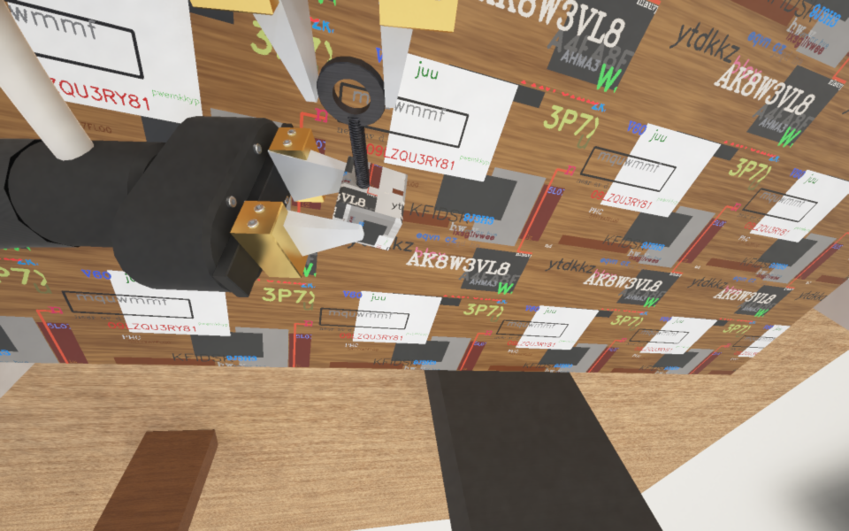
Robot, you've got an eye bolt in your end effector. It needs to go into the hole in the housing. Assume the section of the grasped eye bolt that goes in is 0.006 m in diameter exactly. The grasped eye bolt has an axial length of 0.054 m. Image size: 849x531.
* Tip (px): (363, 183)
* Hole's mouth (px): (362, 183)
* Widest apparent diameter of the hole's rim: 14 px
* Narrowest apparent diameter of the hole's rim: 10 px
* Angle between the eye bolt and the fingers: 0°
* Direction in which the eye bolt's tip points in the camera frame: [-0.09, 0.51, 0.86]
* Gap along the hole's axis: 2.5 mm
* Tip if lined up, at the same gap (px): (364, 180)
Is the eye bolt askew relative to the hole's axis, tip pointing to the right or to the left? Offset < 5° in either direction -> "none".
Right
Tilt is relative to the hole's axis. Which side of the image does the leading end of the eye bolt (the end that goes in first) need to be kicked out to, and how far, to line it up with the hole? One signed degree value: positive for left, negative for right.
16°
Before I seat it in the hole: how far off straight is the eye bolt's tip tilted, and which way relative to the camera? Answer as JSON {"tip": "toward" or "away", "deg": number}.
{"tip": "away", "deg": 2}
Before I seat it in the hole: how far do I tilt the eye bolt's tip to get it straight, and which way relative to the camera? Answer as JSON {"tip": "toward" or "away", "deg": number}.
{"tip": "toward", "deg": 2}
